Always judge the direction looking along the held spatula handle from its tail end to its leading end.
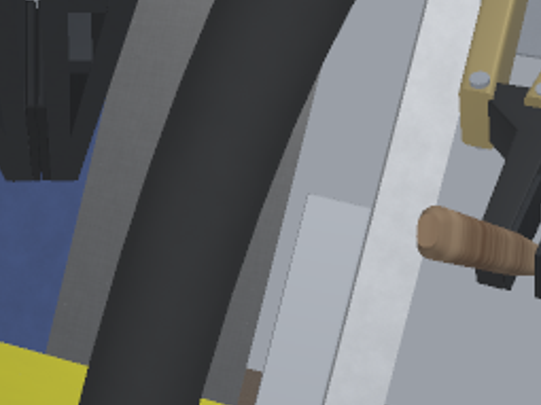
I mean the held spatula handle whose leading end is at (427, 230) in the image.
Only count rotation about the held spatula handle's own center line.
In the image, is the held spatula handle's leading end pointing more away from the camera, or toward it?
Toward

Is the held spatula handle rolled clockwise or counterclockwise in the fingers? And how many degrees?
Clockwise, 9.4 degrees
